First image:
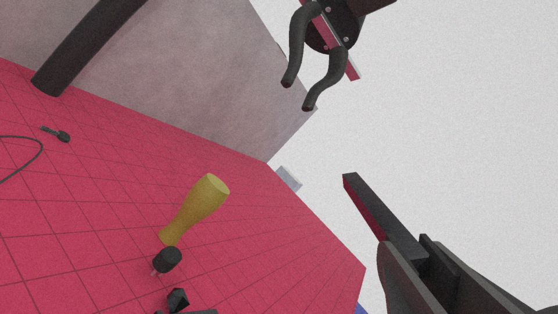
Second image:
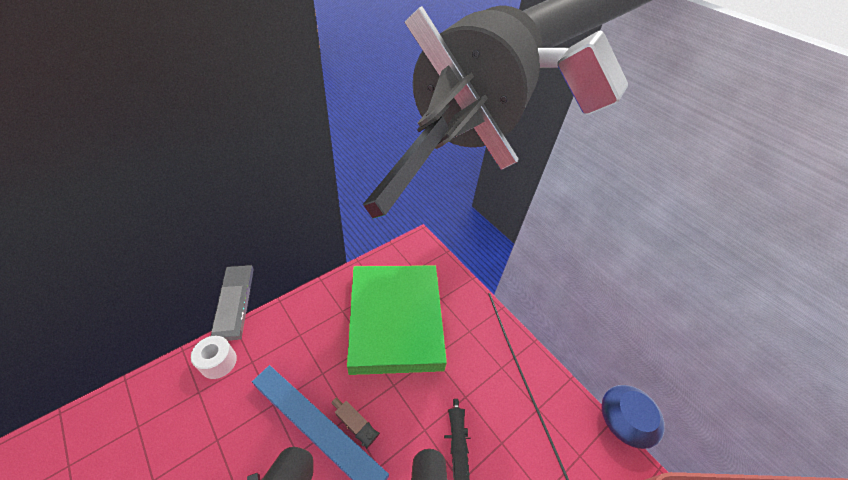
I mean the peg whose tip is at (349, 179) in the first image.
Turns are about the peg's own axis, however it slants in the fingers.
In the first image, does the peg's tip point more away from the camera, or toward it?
Away

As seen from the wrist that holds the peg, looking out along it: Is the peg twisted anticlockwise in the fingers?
Yes

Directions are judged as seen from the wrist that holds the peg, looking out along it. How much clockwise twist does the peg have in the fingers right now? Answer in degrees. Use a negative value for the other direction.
-8.5
